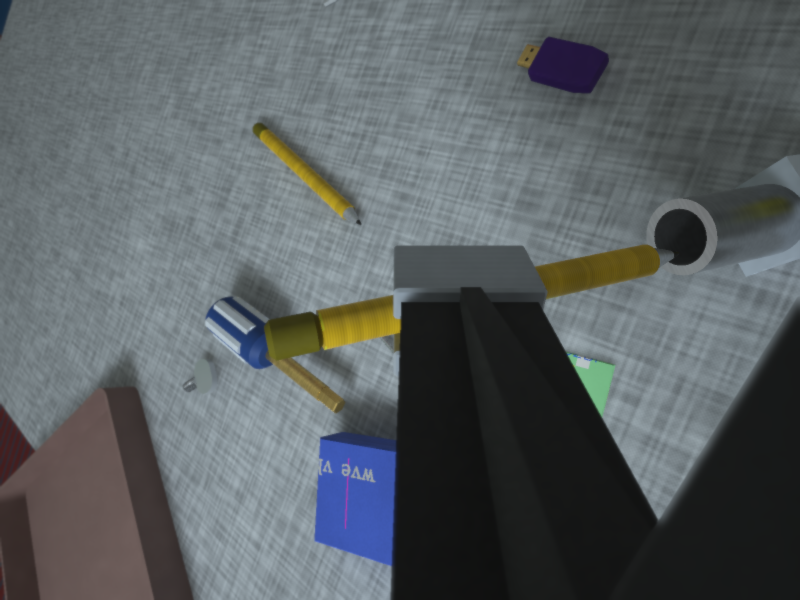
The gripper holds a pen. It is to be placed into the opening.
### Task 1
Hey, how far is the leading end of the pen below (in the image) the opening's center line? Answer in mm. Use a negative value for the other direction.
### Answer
3.8
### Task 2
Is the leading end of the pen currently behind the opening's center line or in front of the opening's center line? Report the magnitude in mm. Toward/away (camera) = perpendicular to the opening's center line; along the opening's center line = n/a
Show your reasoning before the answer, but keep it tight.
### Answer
Leading end at (677, 253), opening at (678, 237)
Gap along the axis ≈ 8.5 mm
Pushed straight in, it lands at (704, 247)
Its miss has a component of 22.6 px toward the viewer
Scale that way ≈ 3.79 px/mm
Offset = 22.6 / 3.79 = 6.0 mm
Answer: In front, 6.0 mm
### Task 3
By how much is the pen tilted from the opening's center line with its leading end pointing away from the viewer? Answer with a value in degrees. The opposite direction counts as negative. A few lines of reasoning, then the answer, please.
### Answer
Leading end at (677, 253)
50 mm back along its center line: (491, 293)
If it were straight, that would be at (491, 293)
The difference has a component of 0.0 px toward the viewer
At about 2.4 px/mm, that's 0.0 / 2.4 = 0.0 mm
Its tail end leans asin(0.0 / 50) = 0° that way
Answer: 0
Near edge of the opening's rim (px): (706, 231)
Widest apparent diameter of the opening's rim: 57 px
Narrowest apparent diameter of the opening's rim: 52 px
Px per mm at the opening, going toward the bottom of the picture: 3.9
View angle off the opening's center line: 40°
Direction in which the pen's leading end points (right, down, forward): [0.94, -0.19, 0.28]
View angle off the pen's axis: 41°
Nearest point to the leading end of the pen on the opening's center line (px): (653, 242)
